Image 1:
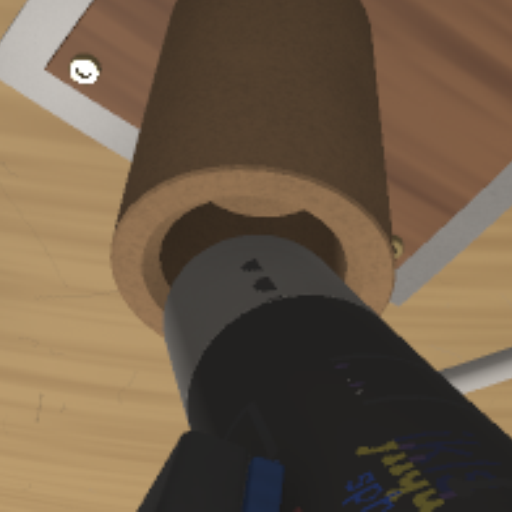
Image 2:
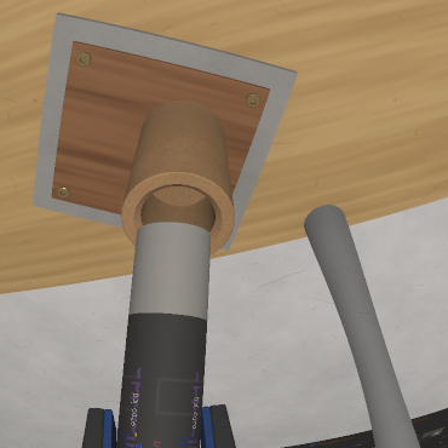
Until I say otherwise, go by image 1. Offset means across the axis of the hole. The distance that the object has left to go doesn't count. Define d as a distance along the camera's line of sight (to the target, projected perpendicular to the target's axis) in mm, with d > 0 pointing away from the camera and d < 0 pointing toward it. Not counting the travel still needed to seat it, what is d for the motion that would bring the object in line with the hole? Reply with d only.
-0.7
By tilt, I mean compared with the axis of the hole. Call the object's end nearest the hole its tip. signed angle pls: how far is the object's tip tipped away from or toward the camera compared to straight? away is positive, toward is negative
+30°
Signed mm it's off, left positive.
-0.7 mm
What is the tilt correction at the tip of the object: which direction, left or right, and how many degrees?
Right, 11°
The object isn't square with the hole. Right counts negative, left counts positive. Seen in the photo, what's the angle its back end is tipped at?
-11°
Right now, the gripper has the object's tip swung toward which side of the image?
Left
